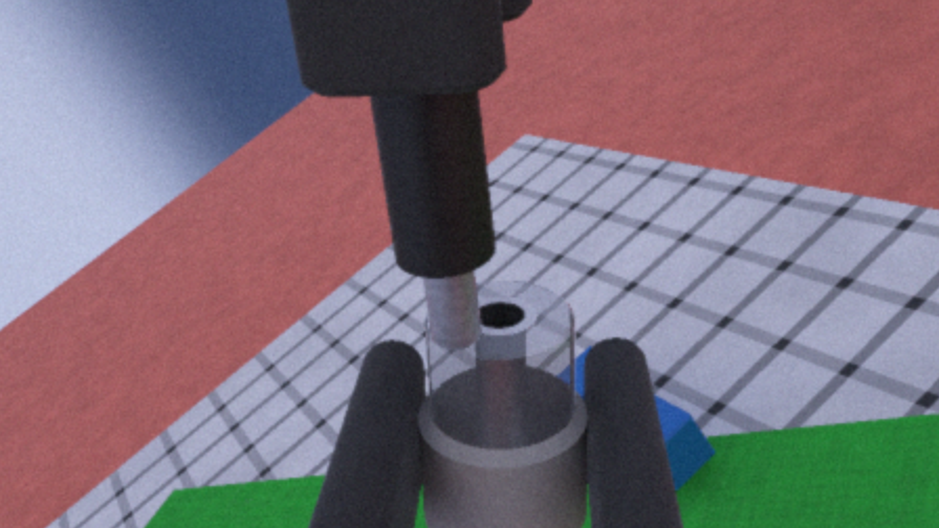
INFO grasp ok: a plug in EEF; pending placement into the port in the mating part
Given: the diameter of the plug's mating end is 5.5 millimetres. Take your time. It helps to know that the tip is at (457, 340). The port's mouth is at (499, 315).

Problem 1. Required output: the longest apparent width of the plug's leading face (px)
35
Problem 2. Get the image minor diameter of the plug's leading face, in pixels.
20
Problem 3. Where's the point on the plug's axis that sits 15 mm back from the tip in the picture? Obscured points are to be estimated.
(441, 218)
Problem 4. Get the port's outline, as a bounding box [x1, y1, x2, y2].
[473, 302, 525, 328]
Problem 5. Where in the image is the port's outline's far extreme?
(498, 302)
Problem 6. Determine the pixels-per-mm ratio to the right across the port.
8.9
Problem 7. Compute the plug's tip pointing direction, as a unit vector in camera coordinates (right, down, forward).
[0.09, 0.90, 0.43]
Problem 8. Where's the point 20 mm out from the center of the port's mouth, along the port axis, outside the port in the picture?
(494, 151)
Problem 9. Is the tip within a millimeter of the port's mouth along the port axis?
yes
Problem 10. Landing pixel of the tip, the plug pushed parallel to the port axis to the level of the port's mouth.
(457, 342)
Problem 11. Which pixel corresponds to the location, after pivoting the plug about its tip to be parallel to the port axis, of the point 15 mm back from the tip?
(451, 215)
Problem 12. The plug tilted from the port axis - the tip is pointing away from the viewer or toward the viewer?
away
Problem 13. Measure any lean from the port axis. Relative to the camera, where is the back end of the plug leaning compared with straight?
Toward the camera
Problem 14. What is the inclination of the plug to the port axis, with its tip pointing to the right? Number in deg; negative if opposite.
4
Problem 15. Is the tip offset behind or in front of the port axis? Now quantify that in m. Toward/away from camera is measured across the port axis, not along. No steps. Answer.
0.0053 m in front
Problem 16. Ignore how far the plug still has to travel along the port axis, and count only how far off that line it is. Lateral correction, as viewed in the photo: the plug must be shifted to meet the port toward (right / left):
Right
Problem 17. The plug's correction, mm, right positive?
4.7 mm
